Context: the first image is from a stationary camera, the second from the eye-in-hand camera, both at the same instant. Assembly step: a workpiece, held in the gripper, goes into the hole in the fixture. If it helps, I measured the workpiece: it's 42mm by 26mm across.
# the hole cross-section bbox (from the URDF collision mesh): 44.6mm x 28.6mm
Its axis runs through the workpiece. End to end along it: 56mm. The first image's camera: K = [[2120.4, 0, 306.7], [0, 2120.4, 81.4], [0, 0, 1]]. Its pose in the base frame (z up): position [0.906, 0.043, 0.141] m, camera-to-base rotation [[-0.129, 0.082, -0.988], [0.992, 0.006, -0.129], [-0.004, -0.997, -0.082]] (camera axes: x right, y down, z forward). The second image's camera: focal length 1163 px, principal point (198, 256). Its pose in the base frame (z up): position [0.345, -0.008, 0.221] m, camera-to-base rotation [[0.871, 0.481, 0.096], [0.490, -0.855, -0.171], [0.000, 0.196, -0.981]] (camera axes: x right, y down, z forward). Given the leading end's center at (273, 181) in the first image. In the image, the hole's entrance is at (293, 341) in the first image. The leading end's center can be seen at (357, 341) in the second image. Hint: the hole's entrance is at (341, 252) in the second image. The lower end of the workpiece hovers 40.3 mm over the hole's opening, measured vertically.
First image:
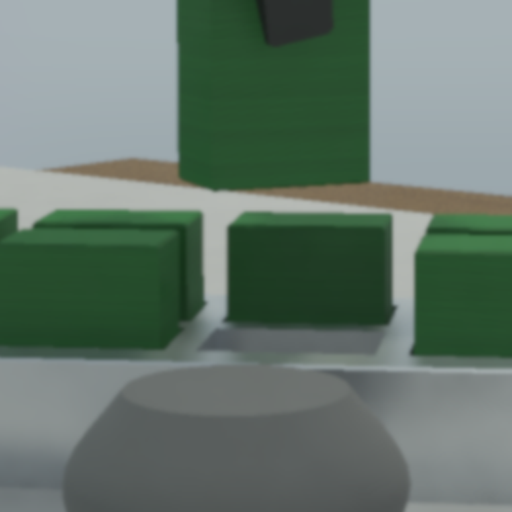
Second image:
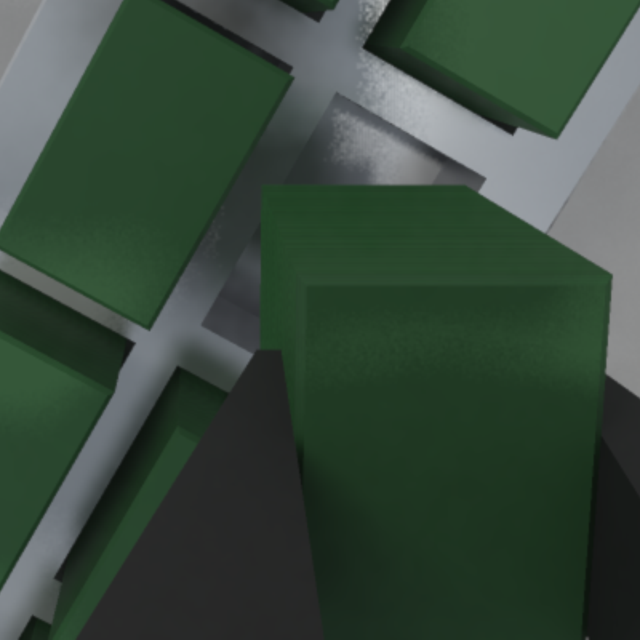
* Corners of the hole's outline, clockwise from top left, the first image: (215, 328), (386, 331), (375, 355), (195, 350)
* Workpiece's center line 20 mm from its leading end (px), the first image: (273, 102)
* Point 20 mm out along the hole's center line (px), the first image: (292, 262)
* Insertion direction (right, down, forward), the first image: [0.00, 1.00, 0.08]
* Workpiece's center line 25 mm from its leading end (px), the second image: (387, 401)
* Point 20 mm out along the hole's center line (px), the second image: (358, 278)
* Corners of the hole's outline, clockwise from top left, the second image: (336, 91), (486, 178), (347, 405), (200, 325)
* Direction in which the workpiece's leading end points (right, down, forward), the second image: [0.00, -0.20, 0.98]
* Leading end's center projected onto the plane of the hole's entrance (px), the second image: (325, 276)
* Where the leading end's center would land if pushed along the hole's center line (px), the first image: (274, 340)

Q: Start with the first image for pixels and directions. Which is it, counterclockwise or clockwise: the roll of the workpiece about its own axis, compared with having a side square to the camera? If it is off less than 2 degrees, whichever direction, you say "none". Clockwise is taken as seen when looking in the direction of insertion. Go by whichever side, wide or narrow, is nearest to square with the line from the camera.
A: Counterclockwise

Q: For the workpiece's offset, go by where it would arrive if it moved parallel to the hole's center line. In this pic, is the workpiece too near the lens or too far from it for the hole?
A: Too far

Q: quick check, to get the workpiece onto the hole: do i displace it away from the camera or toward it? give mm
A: toward the camera, 1.1 mm

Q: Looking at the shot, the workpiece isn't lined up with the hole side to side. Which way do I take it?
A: Right

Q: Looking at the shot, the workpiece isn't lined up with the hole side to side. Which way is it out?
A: Left

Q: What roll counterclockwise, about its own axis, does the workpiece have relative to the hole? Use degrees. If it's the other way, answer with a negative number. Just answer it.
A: 29

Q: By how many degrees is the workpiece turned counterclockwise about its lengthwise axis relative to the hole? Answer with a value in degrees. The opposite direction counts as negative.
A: 29
